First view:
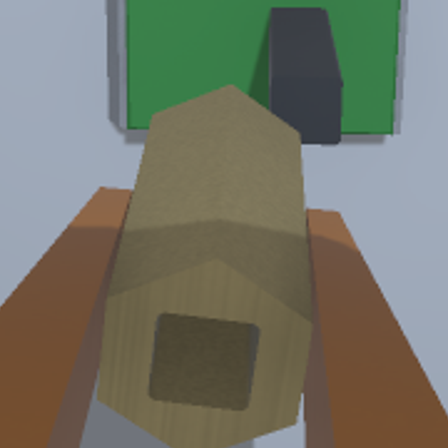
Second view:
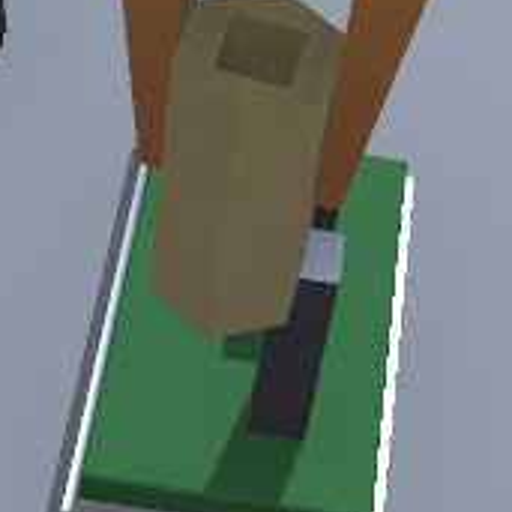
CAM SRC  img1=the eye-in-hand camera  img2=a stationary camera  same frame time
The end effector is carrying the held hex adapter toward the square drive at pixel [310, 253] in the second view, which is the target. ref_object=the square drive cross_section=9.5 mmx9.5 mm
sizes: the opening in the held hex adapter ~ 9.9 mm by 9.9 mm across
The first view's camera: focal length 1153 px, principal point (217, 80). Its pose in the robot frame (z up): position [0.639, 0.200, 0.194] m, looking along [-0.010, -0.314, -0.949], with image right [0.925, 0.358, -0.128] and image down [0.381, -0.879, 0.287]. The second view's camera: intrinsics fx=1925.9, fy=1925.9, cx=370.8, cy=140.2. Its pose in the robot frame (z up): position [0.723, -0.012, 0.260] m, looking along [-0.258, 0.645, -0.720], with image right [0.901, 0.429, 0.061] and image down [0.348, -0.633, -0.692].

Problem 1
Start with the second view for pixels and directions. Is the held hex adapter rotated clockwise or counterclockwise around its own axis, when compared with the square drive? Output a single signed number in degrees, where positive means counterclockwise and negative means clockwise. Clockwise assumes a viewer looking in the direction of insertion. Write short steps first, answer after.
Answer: Across its leading end, its midline runs from (159, 259) to (294, 293)
Matched to the square drive, that would run from (158, 265) to (296, 287)
So it's rolled about 7° clockwise
Answer: -7
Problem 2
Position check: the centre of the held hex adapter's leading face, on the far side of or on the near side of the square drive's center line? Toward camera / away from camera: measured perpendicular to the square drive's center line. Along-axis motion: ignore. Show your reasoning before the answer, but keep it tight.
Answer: The second view: leading end at (227, 276), square drive at (310, 253)
The first view: leading end at (221, 161), square drive at (305, 110)
Let g be the gap along the axis, d the offset away from the second view's camera, and s the offset to the right in the second view
s ≈ -11.1 mm
In the second view it looks -5.4 mm out along the axis: 0.65 g + 0.76 d + 0.02 s = -5.4
In the first view it looks 5.6 mm out along the axis: 0.32 g - 0.94 d + 0.13 s = 5.6
Solving: g = 0.6 mm, d = -7.3 mm
Answer: near side
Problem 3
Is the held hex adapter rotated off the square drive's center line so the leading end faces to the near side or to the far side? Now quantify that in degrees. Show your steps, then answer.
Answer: If it were straight, the held hex adapter would be seen about 39° from end-on
It's seen about 36° from end-on
Its rear end leans 39 - 36 = 3° to the near side, so its leading end points to the far side
Answer: 3° to the far side
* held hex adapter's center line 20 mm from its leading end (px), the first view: (215, 230)
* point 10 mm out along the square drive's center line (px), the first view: (308, 136)
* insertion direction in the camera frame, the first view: [0.04, -0.29, 0.96]
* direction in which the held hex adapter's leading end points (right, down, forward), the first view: [0.04, -0.34, 0.94]
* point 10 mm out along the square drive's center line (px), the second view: (319, 208)
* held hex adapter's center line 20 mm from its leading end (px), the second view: (240, 188)
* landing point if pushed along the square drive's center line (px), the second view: (226, 279)
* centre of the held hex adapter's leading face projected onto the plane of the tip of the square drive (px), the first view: (221, 159)
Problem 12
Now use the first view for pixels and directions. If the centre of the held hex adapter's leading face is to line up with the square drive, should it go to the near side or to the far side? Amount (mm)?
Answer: 7.0 mm to the near side
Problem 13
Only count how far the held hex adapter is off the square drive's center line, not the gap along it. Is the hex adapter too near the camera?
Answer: No
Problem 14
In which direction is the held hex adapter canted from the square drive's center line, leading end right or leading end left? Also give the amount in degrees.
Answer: 0°
